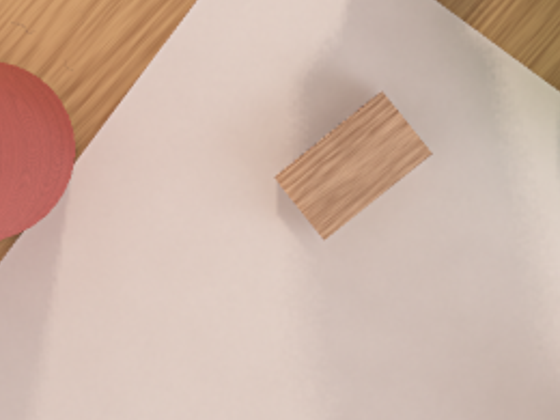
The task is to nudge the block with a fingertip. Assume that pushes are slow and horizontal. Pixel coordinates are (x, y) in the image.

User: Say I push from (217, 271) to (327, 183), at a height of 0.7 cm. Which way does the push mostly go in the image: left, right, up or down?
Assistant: right

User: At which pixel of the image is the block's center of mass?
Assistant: (352, 164)

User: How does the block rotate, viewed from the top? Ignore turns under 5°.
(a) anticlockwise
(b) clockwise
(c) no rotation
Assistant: c
